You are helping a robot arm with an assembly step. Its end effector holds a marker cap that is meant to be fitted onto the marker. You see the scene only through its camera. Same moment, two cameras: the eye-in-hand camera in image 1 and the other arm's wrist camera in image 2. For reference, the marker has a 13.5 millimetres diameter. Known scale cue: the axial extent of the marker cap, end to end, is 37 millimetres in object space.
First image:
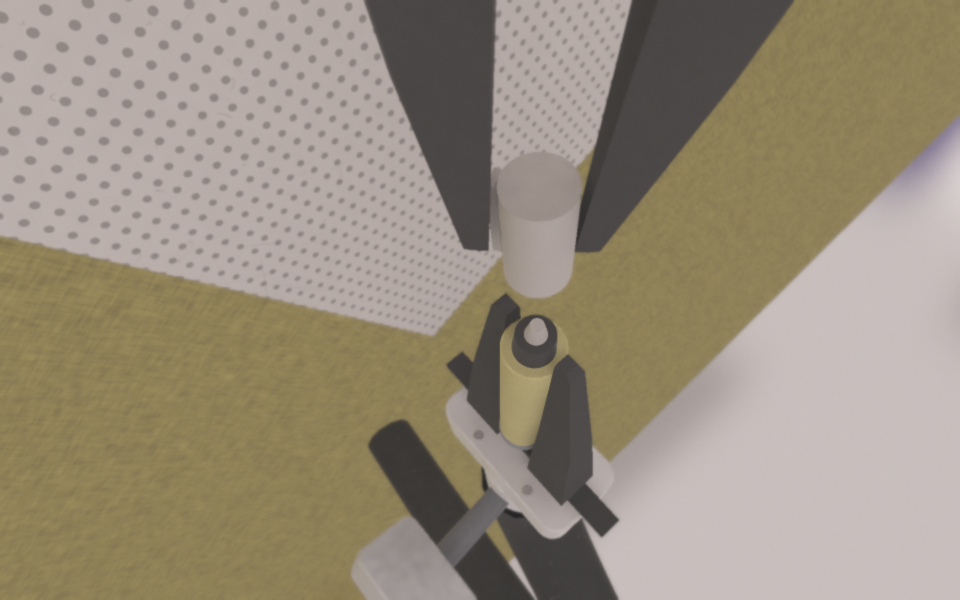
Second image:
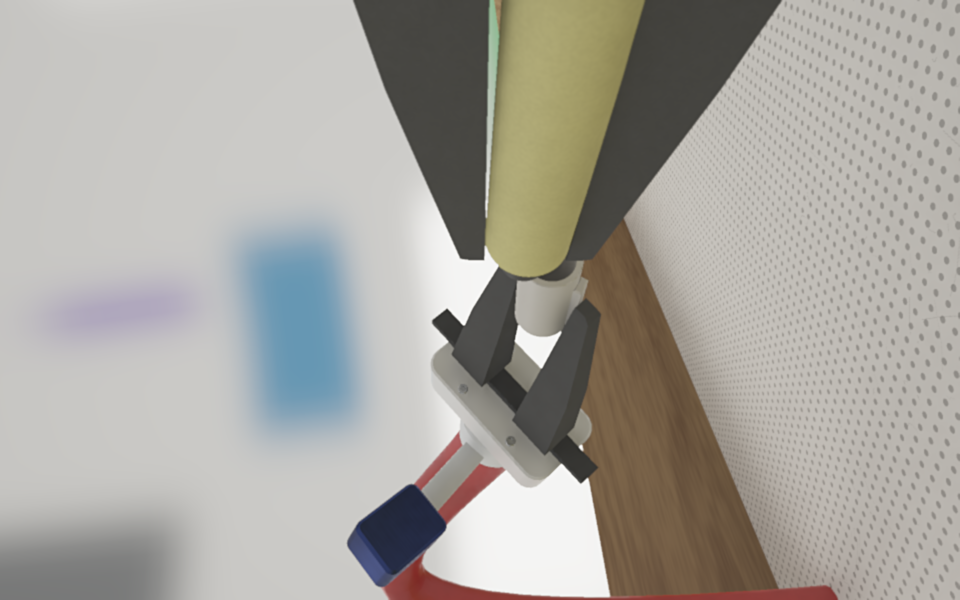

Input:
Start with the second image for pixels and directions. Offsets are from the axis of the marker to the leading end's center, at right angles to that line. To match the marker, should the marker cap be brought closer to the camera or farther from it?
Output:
Closer

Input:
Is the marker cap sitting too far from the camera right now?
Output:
Yes

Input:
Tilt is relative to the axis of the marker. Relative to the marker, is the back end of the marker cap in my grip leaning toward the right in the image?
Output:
Yes

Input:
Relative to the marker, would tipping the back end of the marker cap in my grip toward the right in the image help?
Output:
No

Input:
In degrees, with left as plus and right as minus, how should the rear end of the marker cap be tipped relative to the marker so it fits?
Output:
+3°

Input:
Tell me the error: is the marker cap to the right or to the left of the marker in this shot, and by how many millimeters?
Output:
To the right, 7.4 millimeters

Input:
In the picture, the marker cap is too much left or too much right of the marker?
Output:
Too much right
